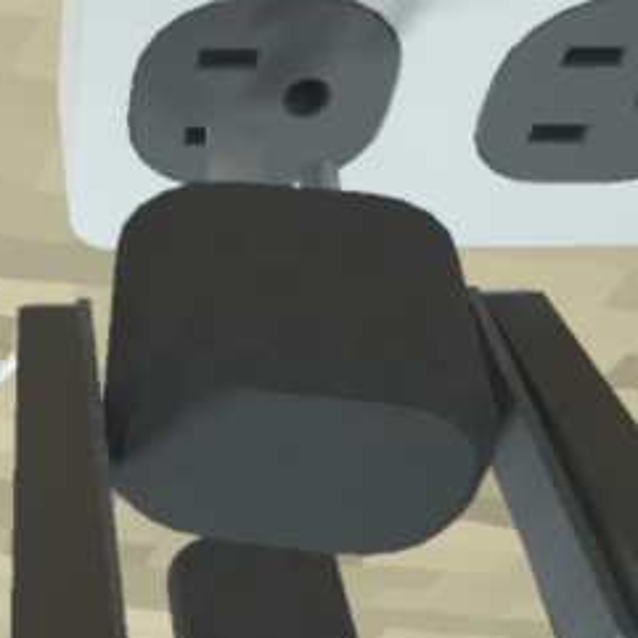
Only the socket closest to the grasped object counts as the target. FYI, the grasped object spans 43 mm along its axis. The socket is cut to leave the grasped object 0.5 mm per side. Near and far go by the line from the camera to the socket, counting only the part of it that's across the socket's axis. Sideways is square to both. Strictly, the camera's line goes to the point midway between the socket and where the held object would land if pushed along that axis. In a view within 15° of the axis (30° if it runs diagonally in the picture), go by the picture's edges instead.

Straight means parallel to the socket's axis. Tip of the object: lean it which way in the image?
Left
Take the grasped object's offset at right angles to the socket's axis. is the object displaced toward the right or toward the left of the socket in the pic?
toward the left
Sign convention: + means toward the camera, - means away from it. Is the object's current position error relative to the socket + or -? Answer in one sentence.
The error is -.
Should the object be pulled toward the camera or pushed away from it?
pulled
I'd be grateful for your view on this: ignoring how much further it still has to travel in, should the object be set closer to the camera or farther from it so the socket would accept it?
closer
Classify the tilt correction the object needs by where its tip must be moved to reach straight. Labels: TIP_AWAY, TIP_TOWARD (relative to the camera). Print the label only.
TIP_TOWARD
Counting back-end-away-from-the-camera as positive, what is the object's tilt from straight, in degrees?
-4.2 degrees
